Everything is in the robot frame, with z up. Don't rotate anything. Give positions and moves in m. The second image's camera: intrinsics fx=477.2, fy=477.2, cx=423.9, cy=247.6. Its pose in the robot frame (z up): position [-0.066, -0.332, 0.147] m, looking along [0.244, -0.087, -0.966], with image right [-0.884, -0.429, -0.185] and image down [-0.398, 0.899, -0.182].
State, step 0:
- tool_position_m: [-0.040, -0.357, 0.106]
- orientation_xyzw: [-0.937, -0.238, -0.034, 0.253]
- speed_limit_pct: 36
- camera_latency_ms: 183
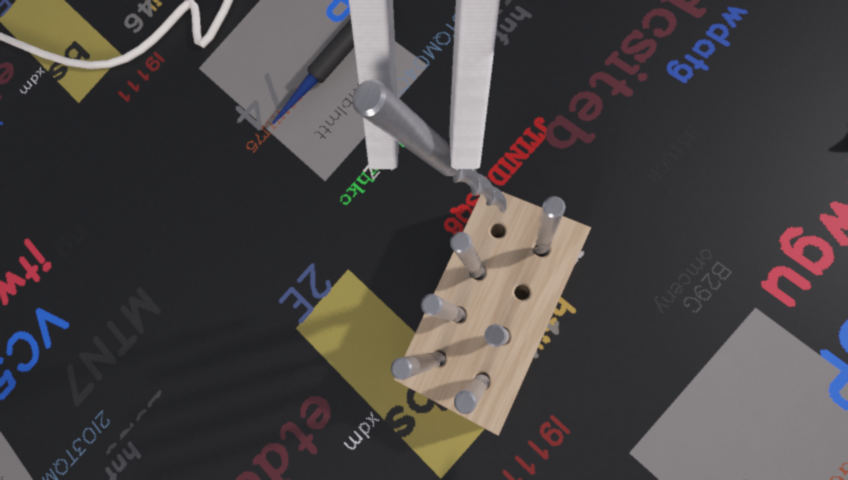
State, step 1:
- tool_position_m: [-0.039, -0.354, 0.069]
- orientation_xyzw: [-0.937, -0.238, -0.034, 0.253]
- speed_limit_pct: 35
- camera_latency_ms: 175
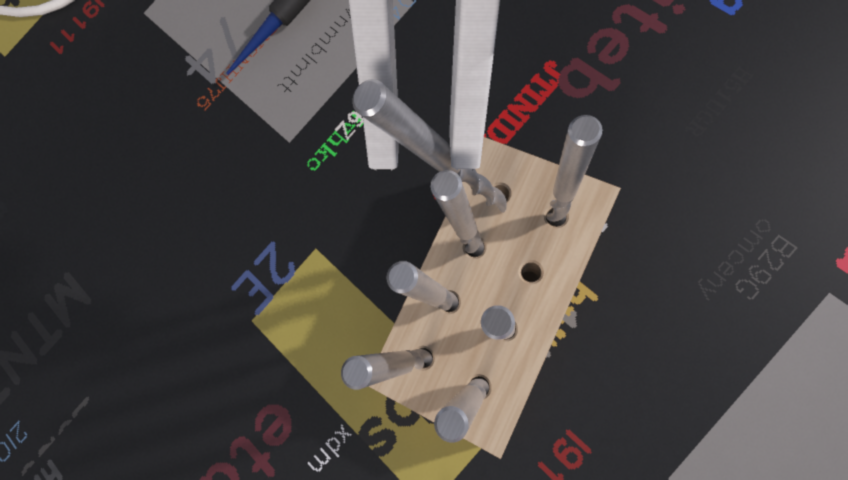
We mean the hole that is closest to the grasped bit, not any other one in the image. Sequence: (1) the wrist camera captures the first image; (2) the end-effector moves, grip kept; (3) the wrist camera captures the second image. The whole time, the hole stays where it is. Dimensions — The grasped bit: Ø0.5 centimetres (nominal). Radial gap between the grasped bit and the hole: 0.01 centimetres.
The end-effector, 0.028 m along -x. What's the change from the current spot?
[-0.028, 0.000, 0.000]
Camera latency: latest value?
175 ms
